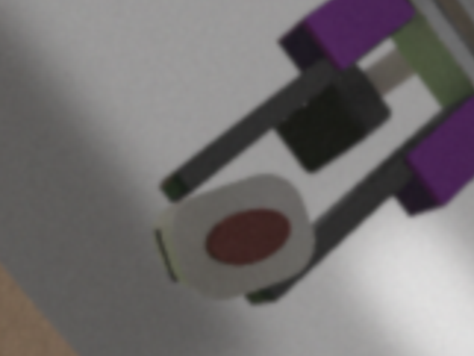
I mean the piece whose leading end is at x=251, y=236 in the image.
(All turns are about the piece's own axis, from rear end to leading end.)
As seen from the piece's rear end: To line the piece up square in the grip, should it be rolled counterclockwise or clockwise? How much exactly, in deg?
19° clockwise
